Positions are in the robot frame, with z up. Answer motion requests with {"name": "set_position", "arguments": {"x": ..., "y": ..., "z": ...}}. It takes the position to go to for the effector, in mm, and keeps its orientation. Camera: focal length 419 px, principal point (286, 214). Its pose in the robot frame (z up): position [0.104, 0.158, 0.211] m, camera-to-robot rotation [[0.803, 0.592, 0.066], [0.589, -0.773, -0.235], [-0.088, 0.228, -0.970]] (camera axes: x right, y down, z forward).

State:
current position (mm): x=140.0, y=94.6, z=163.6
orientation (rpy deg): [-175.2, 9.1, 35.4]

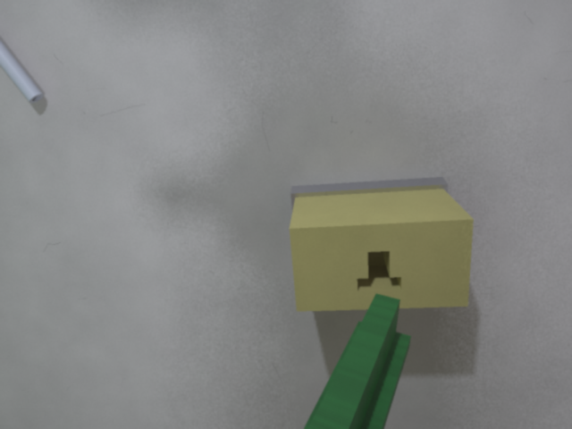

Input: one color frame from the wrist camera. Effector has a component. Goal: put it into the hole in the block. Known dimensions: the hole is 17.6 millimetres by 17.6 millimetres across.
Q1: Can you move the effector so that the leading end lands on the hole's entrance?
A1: {"name": "set_position", "arguments": {"x": 143.3, "y": 96.0, "z": 120.8}}
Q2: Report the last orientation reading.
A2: [-175.2, 9.1, 35.4]
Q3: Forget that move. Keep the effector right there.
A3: {"name": "set_position", "arguments": {"x": 140.0, "y": 94.6, "z": 163.6}}
